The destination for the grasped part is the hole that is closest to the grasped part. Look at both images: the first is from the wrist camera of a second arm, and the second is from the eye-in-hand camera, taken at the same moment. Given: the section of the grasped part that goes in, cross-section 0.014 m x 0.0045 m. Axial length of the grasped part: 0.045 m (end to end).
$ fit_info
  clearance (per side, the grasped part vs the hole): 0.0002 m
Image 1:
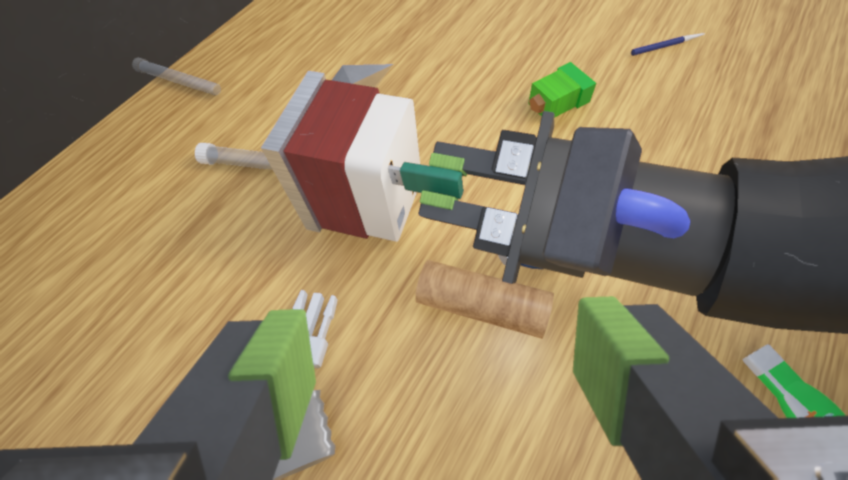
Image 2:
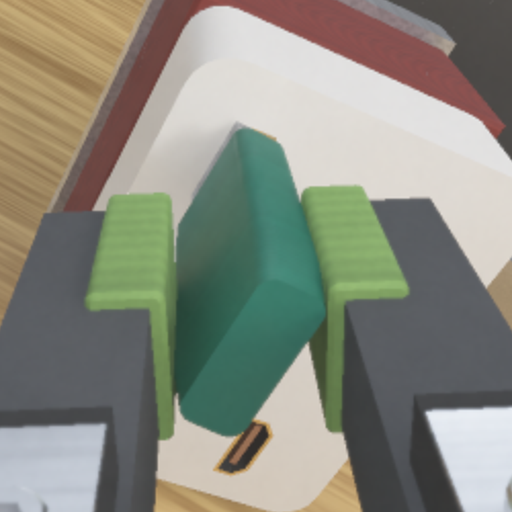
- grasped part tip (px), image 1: (390,173)
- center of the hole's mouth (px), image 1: (391,169)
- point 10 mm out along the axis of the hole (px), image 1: (407,172)
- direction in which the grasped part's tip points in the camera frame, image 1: [-0.92, -0.21, 0.32]
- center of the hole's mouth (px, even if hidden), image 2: (246,175)
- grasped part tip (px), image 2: (226,164)
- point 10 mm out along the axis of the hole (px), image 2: (252,213)
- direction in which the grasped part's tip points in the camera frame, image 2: [-0.03, -0.31, 0.95]
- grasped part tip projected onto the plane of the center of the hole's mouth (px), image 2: (225,161)
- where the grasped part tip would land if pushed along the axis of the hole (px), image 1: (389,173)
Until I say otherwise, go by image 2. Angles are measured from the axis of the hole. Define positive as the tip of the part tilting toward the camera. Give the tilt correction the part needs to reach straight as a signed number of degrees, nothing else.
7
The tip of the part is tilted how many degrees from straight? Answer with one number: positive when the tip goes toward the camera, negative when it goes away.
-7°
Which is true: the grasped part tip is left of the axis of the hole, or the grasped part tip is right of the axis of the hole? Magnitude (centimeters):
left, 0.3 cm
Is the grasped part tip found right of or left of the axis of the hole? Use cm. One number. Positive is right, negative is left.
-0.3
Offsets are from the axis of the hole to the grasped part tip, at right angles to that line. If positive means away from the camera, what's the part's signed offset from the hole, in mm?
-3 mm
